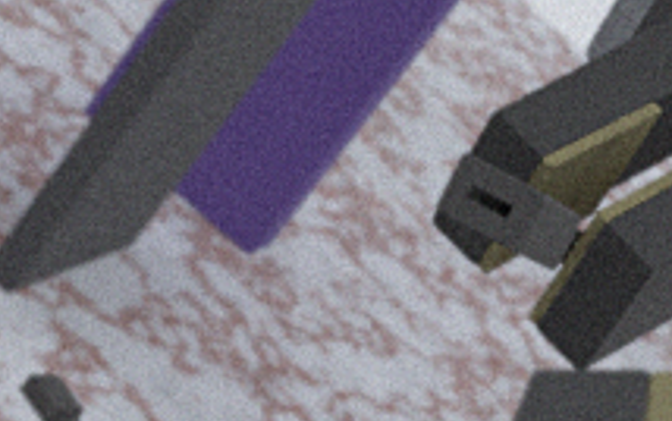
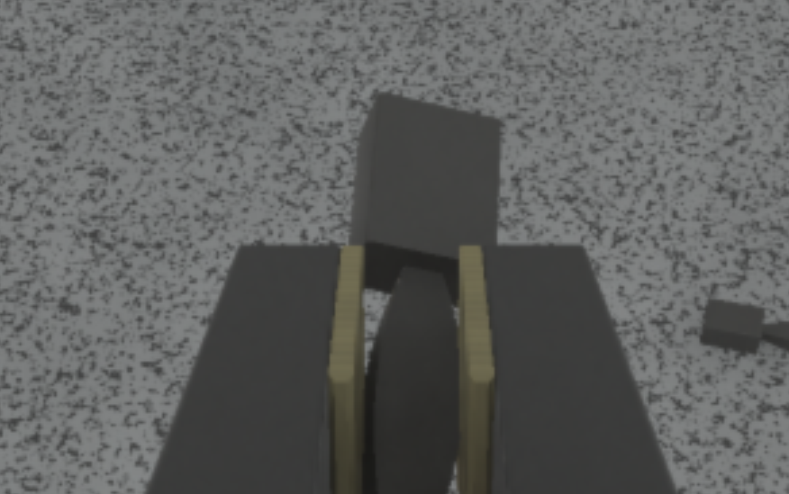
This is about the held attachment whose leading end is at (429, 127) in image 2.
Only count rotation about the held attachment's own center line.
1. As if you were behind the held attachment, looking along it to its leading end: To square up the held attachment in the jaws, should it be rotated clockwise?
no
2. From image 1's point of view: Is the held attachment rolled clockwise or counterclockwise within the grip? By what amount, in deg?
counterclockwise, 16.5°
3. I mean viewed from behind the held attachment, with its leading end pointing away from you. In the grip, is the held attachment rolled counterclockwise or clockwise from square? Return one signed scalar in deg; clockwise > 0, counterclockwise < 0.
16.5
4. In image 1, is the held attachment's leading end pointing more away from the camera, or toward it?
toward
